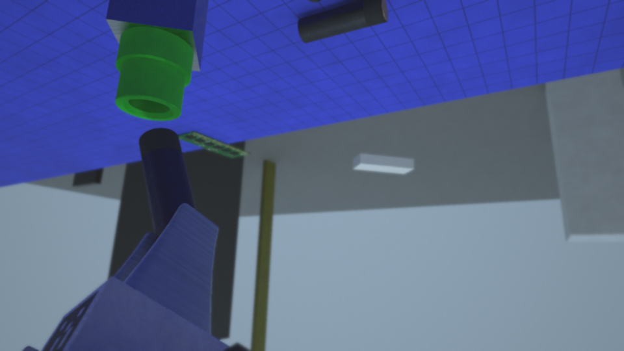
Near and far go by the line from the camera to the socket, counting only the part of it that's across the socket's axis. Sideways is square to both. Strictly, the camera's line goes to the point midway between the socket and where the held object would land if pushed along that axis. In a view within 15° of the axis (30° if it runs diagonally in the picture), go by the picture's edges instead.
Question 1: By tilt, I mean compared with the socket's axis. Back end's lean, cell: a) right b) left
a
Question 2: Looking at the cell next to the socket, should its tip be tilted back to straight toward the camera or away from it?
Its tip should be tilted back toward the camera.
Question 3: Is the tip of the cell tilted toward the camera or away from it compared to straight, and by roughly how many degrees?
Away from the camera, 25.4°
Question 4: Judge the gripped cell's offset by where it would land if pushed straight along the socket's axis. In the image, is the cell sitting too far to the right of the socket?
Yes
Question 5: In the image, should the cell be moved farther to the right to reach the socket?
No
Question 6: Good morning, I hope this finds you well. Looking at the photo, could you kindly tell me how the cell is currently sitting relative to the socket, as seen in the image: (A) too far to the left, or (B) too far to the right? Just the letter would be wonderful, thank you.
B
